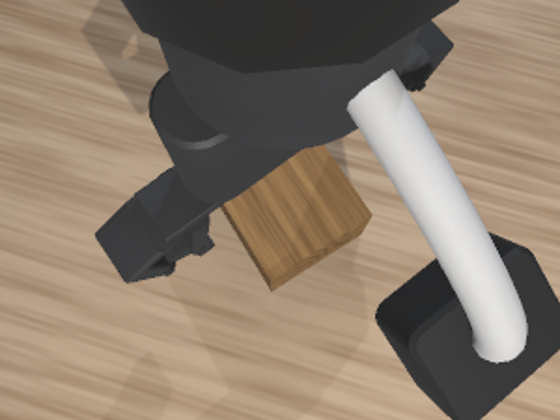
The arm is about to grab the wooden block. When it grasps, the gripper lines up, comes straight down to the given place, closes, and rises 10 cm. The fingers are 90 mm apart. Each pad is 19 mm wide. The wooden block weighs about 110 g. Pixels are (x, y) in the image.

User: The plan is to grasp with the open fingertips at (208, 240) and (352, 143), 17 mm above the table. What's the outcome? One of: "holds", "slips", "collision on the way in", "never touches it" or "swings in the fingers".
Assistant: holds
